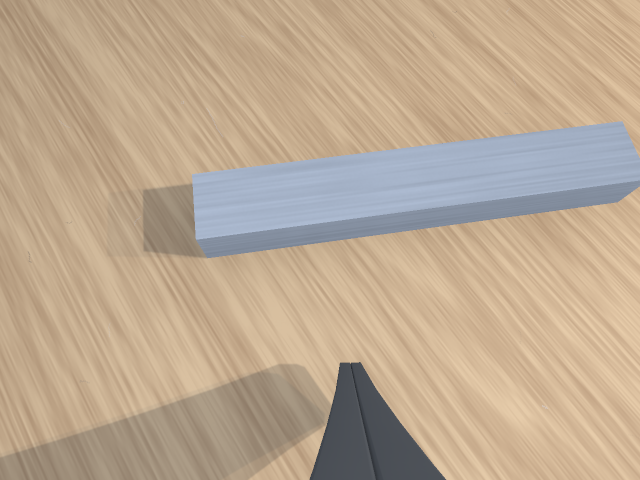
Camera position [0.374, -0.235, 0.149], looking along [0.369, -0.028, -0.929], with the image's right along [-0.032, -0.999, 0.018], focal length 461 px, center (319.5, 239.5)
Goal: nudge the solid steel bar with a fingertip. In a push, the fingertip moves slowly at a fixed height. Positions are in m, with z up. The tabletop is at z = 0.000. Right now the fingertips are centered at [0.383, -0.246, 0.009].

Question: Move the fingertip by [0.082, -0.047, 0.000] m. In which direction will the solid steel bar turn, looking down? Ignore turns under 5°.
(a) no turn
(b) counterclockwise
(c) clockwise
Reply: b
